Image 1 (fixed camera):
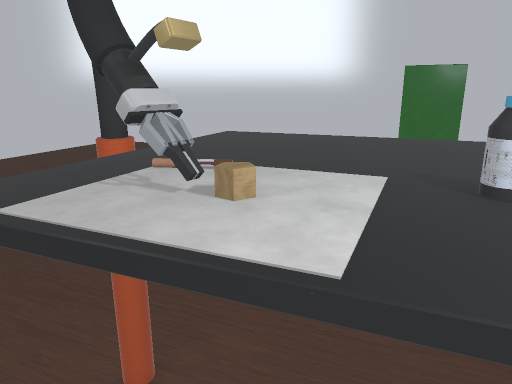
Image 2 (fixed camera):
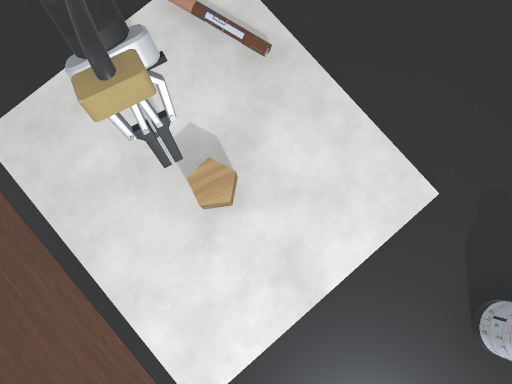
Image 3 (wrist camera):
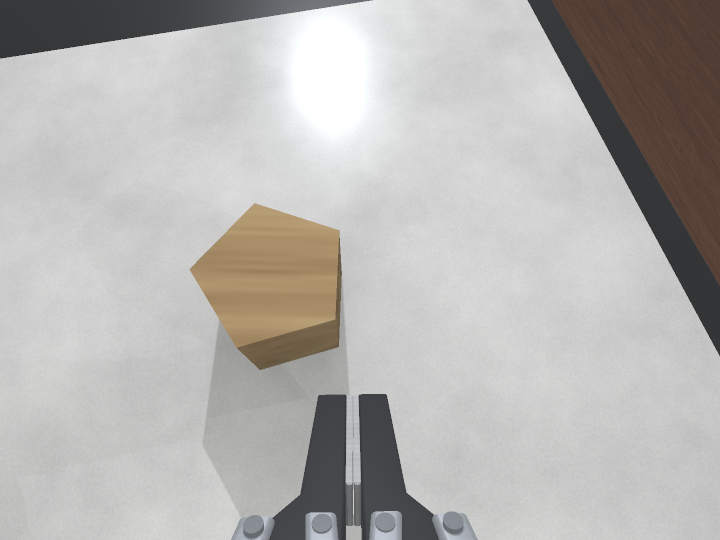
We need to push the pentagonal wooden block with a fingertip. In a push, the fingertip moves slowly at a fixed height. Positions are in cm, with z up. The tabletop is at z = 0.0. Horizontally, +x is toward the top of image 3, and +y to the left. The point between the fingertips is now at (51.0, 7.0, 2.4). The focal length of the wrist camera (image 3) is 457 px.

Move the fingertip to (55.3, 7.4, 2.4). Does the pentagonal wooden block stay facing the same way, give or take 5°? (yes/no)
no

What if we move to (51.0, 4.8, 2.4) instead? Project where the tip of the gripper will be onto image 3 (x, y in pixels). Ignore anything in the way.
(419, 413)

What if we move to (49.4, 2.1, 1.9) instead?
(502, 466)
